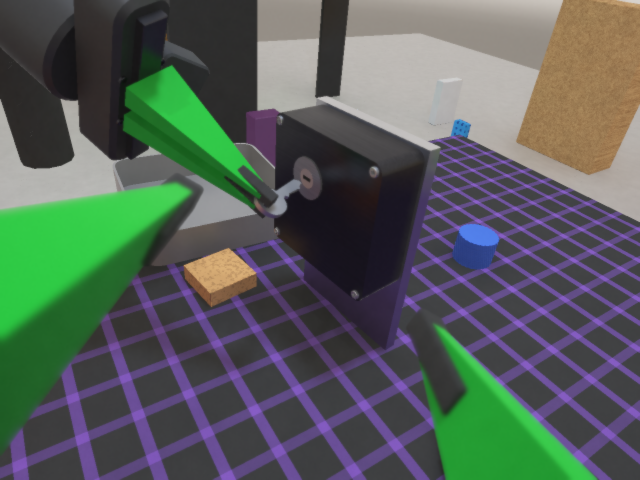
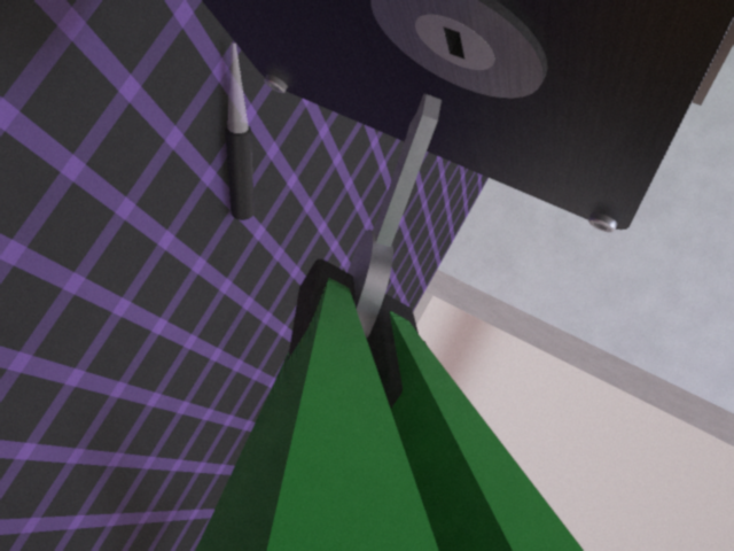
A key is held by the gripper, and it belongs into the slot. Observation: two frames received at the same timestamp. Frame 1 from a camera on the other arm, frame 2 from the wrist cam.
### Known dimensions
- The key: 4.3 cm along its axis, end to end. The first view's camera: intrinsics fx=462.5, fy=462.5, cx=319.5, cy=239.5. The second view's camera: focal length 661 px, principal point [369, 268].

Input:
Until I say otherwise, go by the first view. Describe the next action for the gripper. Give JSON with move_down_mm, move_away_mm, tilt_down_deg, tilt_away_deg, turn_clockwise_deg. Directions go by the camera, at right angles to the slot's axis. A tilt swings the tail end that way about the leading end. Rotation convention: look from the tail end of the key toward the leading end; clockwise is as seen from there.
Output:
{"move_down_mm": -1.4, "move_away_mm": 2.1, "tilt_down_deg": -11, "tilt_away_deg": 19, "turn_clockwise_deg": -30}
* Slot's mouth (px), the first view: [306, 178]
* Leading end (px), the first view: [299, 183]
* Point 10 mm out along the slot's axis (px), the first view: [294, 182]
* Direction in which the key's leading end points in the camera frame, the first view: [0.48, -0.45, 0.75]
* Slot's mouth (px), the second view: [454, 43]
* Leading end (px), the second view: [432, 96]
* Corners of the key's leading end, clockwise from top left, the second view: [423, 93], [438, 98], [441, 99], [426, 94]
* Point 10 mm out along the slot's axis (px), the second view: [424, 99]
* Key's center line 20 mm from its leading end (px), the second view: [389, 215]
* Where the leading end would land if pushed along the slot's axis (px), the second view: [456, 52]
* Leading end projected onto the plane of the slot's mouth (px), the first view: [309, 180]
